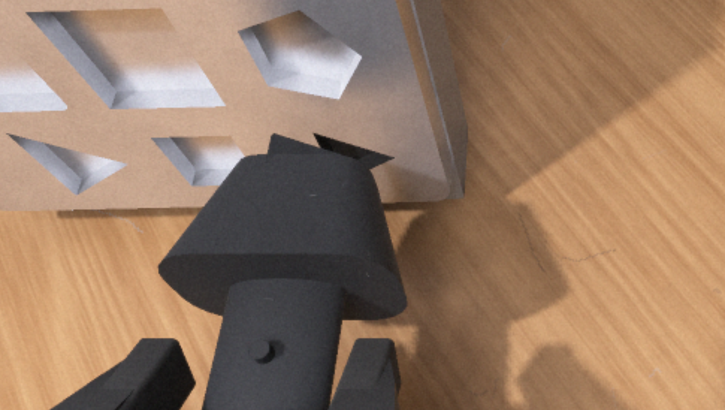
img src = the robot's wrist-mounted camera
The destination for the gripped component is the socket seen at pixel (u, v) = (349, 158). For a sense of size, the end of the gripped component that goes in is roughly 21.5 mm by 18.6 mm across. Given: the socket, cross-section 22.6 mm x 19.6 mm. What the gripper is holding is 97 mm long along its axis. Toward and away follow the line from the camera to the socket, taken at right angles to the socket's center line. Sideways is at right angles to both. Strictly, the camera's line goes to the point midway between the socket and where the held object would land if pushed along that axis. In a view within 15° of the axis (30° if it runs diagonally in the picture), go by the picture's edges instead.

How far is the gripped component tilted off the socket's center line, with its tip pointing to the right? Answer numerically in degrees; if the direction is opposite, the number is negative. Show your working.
Tip at (313, 160)
50 mm back along its center line: (278, 345)
If it were straight, that would be at (280, 345)
The difference has a component of 2.7 px to the left
At about 4.93 px/mm, that's 2.7 / 4.93 = 0.5 mm
Its back end leans asin(0.5 / 50) = 1° that way, so its tip points to the right
So: 1

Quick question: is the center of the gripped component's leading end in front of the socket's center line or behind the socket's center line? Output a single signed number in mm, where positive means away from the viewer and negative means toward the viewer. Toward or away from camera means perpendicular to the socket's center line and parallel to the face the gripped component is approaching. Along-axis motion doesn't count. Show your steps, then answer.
Tip at (313, 160), socket at (349, 158)
Gap along the axis ≈ 14.3 mm
Pushed straight in, it lands at (321, 116)
Its miss has a component of 35.3 px toward the viewer
Scale that way ≈ 2.33 px/mm
Offset = 35.3 / 2.33 = 15.2 mm
So: -15.2

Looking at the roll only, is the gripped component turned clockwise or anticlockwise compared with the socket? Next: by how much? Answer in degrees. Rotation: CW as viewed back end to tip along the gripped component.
1° clockwise

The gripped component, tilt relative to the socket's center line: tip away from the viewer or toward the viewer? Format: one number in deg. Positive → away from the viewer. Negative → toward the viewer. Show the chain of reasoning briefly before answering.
If it were straight, the gripped component would be seen about 54° from end-on
It's seen about 54° from end-on
Its back end leans 54 - 54 = 0°
So: 0
